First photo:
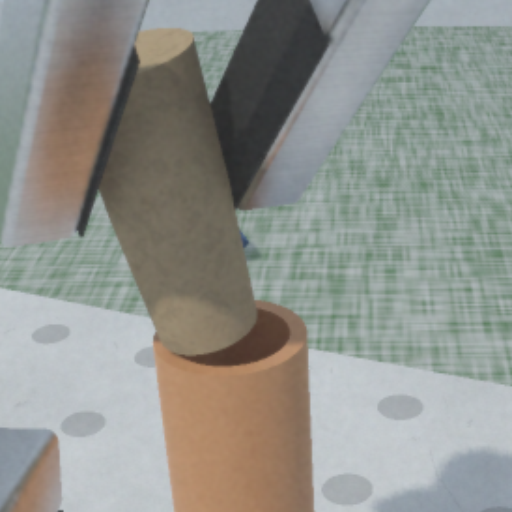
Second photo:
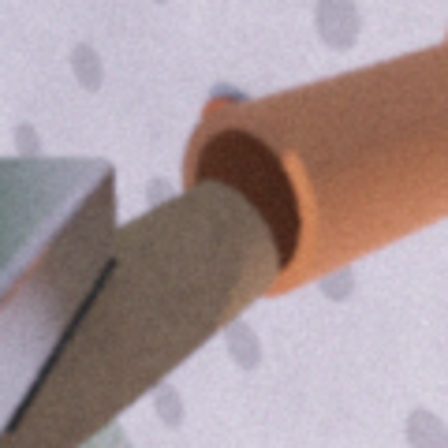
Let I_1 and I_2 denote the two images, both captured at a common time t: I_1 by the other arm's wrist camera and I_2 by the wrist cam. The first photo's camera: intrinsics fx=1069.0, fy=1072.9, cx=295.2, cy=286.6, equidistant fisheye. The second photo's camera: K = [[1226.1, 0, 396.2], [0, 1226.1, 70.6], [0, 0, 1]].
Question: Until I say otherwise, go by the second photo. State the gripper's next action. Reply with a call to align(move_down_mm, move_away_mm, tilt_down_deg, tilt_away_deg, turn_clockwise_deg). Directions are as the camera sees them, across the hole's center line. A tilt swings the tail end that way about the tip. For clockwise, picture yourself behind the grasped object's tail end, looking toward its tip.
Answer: align(-3.3, -1.3, -10, -5, 0)
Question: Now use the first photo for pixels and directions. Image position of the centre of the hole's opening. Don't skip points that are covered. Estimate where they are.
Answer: x=229, y=335
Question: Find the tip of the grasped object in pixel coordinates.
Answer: x=208, y=324
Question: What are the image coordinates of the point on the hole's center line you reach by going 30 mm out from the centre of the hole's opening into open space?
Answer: x=216, y=156
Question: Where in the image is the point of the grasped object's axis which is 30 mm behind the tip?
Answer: x=154, y=153
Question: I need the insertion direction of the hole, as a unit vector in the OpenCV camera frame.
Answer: [0.04, 0.89, 0.45]
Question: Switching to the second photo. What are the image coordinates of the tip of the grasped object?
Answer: x=231, y=238
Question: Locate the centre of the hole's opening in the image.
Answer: x=246, y=203
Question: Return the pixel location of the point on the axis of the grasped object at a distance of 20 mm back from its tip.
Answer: x=104, y=324
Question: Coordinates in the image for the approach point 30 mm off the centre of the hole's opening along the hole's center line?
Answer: x=40, y=283
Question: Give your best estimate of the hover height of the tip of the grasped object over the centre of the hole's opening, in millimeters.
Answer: 3.1 mm
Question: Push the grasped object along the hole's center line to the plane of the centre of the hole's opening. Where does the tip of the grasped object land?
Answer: x=249, y=231
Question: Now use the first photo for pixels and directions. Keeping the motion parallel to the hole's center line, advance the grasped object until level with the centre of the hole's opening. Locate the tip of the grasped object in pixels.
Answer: x=209, y=341
